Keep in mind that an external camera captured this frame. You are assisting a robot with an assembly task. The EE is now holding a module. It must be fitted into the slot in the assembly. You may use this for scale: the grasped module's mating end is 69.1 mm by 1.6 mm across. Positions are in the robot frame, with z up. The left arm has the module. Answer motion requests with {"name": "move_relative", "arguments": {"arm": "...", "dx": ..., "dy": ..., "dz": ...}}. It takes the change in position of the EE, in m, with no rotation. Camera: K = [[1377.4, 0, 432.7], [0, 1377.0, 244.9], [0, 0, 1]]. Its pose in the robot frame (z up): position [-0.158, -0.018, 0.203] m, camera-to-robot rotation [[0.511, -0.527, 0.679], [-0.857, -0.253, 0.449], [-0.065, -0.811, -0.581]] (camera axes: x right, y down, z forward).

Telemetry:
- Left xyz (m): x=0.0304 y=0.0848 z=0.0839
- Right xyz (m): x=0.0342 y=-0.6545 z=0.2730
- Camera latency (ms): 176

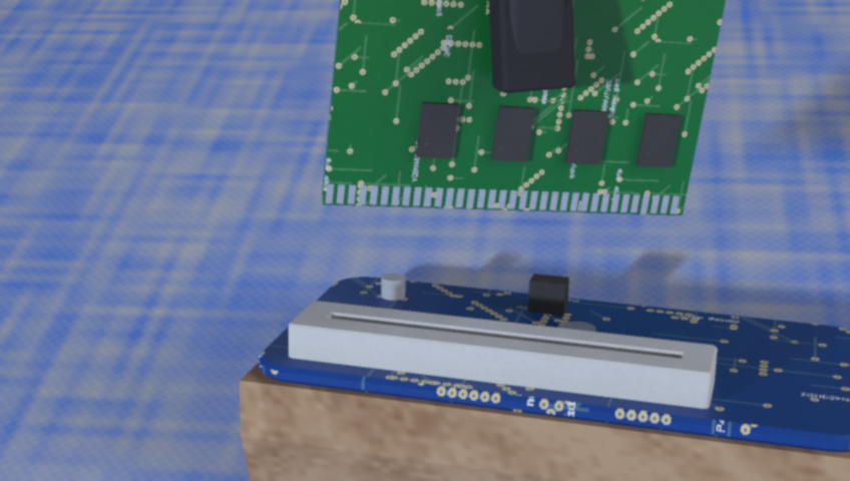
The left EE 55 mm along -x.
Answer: {"name": "move_relative", "arguments": {"arm": "left", "dx": -0.0550, "dy": 0.0000, "dz": 0.0000}}
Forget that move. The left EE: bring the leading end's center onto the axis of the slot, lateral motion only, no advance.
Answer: {"name": "move_relative", "arguments": {"arm": "left", "dx": 0.0054, "dy": 0.0035, "dz": -0.0021}}
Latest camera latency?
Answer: 176 ms
